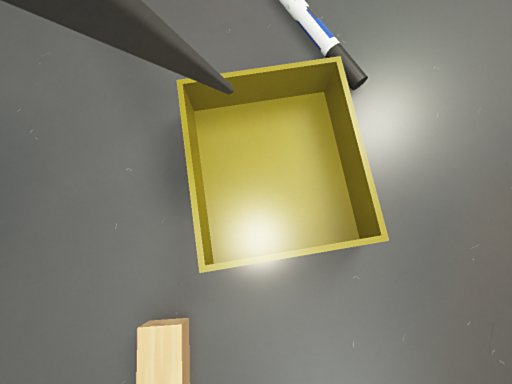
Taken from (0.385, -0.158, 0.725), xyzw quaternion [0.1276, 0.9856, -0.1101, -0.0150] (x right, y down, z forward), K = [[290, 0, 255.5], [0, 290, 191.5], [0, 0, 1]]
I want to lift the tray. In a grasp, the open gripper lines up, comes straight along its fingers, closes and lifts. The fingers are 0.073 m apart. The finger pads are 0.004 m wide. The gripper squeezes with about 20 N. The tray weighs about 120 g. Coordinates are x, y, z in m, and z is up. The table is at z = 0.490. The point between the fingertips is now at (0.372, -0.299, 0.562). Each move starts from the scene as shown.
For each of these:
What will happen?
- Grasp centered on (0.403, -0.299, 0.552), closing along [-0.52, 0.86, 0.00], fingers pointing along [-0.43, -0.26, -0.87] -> The fingers miss it, and close on air.
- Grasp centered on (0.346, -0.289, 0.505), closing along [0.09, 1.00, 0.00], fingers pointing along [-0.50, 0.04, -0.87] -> It's held firmly, and lifts cleanly.
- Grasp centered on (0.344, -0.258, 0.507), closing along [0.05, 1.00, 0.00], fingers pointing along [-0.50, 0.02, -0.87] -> It's held firmly, and lifts cleanly.
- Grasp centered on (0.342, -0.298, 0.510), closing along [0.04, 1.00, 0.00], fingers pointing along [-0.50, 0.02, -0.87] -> It's held firmly, and lifts cleanly.
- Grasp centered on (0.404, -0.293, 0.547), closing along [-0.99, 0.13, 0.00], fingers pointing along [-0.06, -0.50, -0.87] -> The fingers miss it, and close on air.
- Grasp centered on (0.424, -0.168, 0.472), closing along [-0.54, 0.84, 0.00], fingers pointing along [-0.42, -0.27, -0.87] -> A finger hits the table on the way in.
